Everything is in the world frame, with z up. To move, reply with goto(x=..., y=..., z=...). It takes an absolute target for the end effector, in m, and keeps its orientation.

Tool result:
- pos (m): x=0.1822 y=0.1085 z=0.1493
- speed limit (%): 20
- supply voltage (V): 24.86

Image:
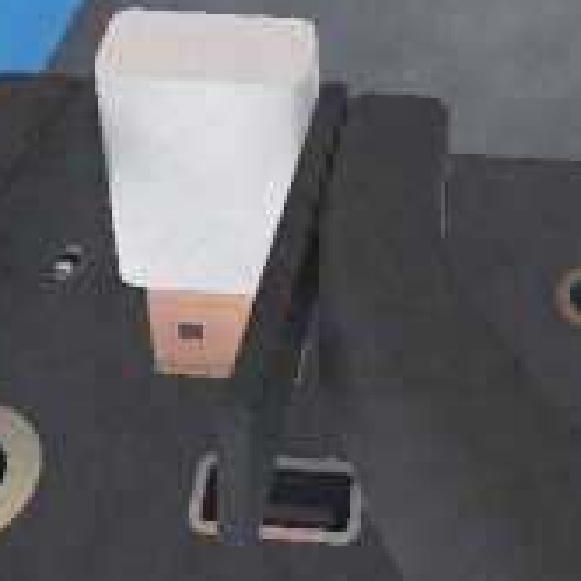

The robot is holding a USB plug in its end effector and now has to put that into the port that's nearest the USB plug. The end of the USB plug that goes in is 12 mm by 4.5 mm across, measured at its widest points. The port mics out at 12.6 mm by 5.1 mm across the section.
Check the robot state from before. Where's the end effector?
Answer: x=0.1822 y=0.1085 z=0.1493
